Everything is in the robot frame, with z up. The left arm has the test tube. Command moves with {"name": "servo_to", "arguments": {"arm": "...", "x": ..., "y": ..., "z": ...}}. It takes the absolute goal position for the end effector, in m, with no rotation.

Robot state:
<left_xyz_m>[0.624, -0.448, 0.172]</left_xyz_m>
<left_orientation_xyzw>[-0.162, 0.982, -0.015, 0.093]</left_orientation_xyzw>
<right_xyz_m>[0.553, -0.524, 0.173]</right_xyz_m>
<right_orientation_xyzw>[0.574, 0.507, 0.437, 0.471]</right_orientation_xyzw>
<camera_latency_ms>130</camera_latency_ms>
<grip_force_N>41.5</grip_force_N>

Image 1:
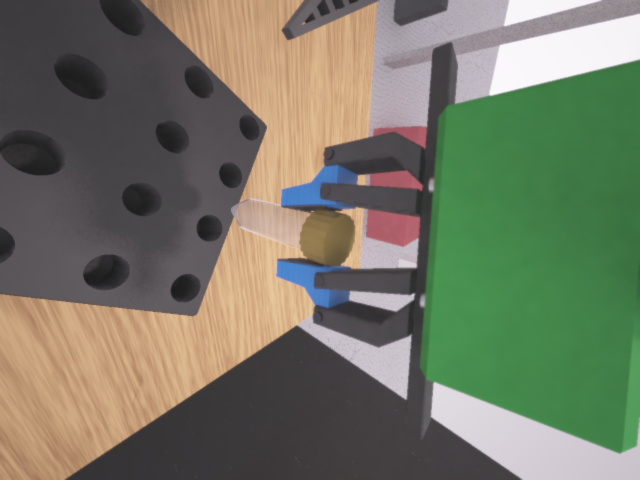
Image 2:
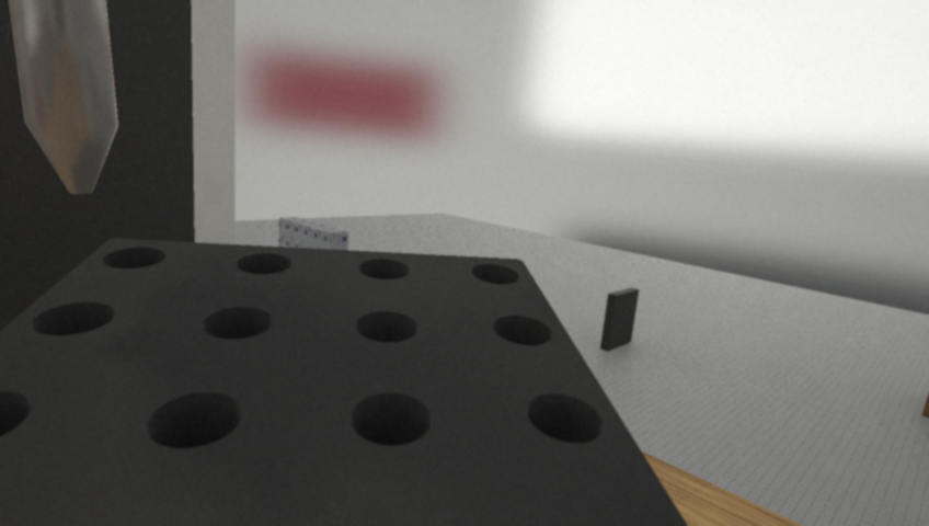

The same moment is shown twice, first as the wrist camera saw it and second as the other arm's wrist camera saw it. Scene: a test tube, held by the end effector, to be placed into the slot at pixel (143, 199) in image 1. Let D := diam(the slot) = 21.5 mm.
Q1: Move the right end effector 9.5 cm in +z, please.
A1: {"name": "servo_to", "arguments": {"arm": "right", "x": 0.553, "y": -0.524, "z": 0.268}}
